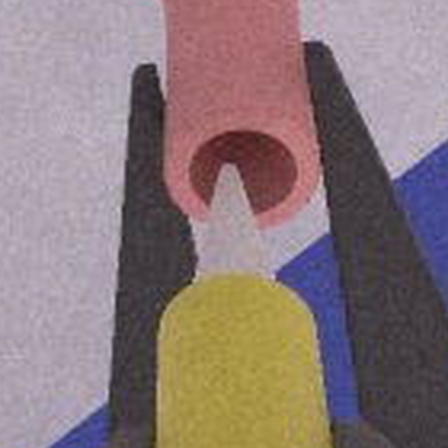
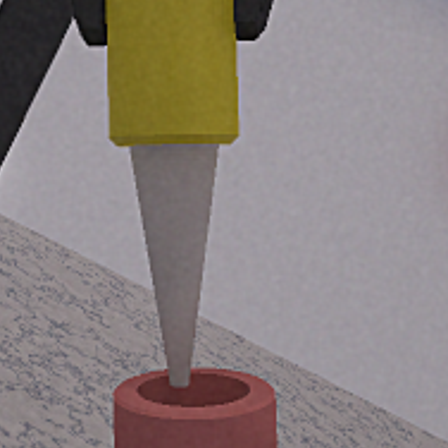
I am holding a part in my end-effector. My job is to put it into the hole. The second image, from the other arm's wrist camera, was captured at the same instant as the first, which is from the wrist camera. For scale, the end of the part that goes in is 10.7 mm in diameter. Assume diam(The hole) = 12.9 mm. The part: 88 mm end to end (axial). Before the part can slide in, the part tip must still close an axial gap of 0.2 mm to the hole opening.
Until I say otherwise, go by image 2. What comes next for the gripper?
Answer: Tilt the part's rear end 4° toward the camera, pivoting on its tip. Shift the part 2 mm right and 1 mm toward the camera. Then guide it straight in.
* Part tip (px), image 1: x=228, y=171
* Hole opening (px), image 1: x=242, y=173
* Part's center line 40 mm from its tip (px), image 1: x=242, y=425
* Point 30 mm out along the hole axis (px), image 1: x=256, y=368
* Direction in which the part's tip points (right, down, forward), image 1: [0.04, -0.38, 0.92]
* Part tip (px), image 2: x=179, y=385
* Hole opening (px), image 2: x=193, y=389
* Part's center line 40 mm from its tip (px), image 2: x=171, y=39
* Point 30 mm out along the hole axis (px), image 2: x=185, y=125
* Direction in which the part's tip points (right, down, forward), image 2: [0.02, 0.99, -0.11]
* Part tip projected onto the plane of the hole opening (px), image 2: x=179, y=387
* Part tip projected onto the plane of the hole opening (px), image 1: x=228, y=170
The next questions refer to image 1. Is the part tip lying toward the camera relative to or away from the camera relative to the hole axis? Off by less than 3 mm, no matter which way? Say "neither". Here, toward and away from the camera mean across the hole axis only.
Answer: neither
